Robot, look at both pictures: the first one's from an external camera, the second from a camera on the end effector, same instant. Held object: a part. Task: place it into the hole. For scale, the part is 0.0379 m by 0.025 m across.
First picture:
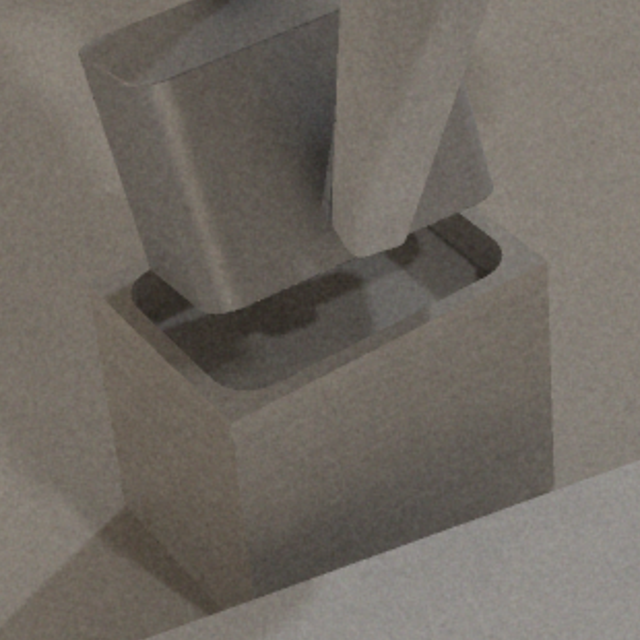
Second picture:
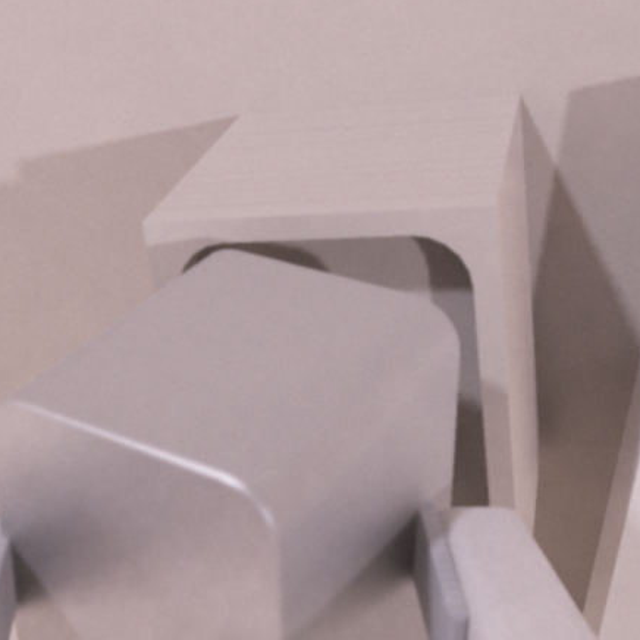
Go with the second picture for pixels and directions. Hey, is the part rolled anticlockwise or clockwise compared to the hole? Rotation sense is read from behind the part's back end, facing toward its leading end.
clockwise
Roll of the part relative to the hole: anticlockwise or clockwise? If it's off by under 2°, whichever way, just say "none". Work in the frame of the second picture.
clockwise
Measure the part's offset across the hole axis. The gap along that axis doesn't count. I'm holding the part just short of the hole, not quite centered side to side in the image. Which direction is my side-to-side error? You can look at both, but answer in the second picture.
Leftward.
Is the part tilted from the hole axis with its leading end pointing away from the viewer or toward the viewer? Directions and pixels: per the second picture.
toward
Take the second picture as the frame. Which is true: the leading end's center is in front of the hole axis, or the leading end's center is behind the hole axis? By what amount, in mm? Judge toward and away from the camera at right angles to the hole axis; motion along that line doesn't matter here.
1.0 mm in front
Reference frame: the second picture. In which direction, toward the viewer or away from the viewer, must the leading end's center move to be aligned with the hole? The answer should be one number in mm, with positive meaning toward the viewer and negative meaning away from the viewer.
-1.0
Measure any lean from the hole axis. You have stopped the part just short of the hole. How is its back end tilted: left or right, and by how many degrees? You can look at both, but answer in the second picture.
Left, 16.1°
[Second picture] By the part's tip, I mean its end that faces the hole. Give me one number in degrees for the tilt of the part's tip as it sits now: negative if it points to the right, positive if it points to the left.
-16.1°
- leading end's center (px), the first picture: [320, 228]
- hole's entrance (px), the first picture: [317, 272]
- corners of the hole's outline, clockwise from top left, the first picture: [114, 285], [387, 157], [519, 259], [237, 403]
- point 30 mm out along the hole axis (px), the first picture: [296, 63]
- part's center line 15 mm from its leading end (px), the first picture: [285, 113]
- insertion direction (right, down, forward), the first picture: [0.06, 0.82, 0.57]
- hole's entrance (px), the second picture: [338, 436]
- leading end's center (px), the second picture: [323, 458]
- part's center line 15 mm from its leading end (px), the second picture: [233, 551]
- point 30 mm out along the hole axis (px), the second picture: [264, 638]
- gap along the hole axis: 6.0 mm
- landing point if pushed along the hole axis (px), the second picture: [335, 425]
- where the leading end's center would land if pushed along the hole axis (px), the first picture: [324, 267]
